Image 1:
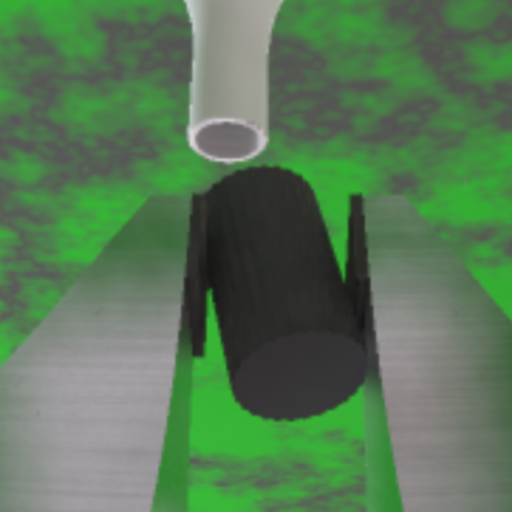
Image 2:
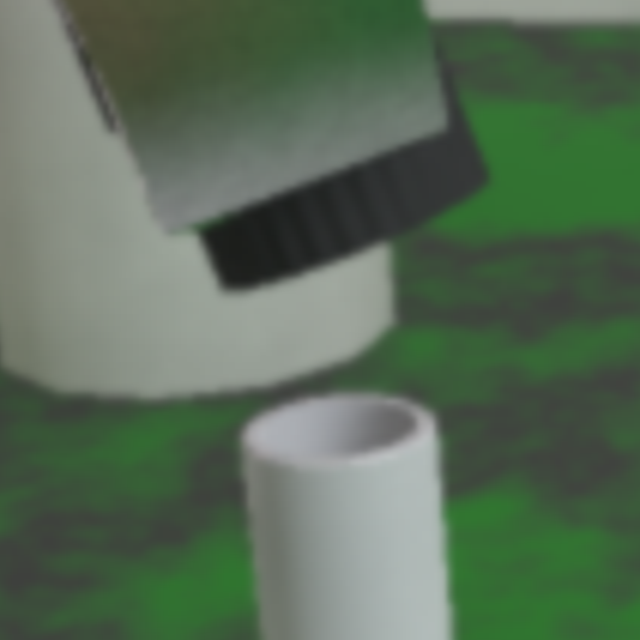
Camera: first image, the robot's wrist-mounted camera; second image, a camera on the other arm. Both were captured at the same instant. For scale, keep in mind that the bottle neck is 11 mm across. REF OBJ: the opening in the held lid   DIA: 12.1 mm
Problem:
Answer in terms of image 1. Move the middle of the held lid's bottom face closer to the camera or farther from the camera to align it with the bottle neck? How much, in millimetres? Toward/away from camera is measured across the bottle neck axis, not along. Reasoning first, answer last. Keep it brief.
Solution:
Image 1: leading end at (256, 212), bottle neck at (227, 141)
Image 2: leading end at (355, 233), bottle neck at (338, 427)
Let g be the gap along the axis, d the offset away from image 1's camera, and s the offset to the right in image 1
s ≈ 4.3 mm
In image 1 it looks 9.5 mm out along the axis: 0.82 g + 0.57 d - 0.01 s = 9.5
In image 2 it looks 2.0 mm across the axis (right is positive): 0.99 d - 0.12 s = 2.0
Solving: g = 9.9 mm, d = 2.5 mm
Final answer: 2.5 mm closer
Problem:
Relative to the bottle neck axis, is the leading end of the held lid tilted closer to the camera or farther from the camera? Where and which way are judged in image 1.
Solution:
farther
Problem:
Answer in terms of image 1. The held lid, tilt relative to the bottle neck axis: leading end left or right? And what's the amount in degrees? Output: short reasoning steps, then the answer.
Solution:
Leading end at (256, 212)
20 mm back along its center line: (285, 319)
If it were straight, that would be at (254, 345)
The difference has a component of 29.2 px right
At about 7.98 px/mm, that's 29.2 / 7.98 = 3.7 mm
Its rear end leans asin(3.7 / 20) = 11° that way, so its leading end points left
Final answer: 11° left
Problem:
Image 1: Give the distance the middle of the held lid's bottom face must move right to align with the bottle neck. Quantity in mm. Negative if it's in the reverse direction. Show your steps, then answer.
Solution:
Leading end at (256, 212), bottle neck at (227, 141)
Gap along the axis ≈ 9.9 mm
Pushed straight on, it lands at (257, 152)
Its miss has a component of 30.8 px right
Scale that way ≈ 7.12 px/mm
Offset = 30.8 / 7.12 = 4.3 mm
Final answer: -4.3
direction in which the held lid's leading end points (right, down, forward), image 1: [-0.19, -0.59, 0.79]
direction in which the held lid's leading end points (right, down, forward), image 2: [0.38, 0.89, 0.24]
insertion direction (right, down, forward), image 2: [0.07, 0.92, 0.39]
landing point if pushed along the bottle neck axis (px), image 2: (369, 397)
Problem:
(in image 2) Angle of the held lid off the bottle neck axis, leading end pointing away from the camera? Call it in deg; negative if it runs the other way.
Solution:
-9
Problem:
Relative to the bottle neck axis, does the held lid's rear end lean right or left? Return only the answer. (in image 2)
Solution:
left
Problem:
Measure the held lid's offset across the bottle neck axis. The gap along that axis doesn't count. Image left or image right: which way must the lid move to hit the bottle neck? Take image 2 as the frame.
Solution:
Image left
